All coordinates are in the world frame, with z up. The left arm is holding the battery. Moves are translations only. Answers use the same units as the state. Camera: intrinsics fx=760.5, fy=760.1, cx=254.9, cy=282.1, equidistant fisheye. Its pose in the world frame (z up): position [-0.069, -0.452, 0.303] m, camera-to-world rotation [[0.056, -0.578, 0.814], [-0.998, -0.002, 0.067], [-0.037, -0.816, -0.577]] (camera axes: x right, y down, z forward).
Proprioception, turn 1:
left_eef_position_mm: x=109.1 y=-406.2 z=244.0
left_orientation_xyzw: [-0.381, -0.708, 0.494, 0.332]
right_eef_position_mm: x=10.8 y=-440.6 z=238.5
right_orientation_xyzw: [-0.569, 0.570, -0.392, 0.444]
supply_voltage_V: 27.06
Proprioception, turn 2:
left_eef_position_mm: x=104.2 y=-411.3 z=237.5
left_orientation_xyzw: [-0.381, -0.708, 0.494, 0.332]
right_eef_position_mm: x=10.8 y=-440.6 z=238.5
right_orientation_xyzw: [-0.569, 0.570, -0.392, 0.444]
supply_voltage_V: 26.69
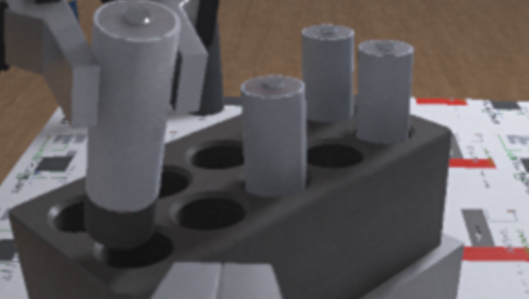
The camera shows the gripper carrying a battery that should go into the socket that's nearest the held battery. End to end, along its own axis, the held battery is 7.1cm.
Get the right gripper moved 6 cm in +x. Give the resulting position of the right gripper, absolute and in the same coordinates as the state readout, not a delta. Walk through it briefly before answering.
Now at x=10.8 y=-440.6 z=238.5
Move by x=60.0 y=0.0 z=0.0
x: 10.8 + 60.0 = 70.8
y: -440.6 + 0.0 = -440.6
z: 238.5 + 0.0 = 238.5
Final answer: x=70.8 y=-440.6 z=238.5
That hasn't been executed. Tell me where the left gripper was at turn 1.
x=109.1 y=-406.2 z=244.0
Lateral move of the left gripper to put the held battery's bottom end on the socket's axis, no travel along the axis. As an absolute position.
x=106.0 y=-414.9 z=237.5
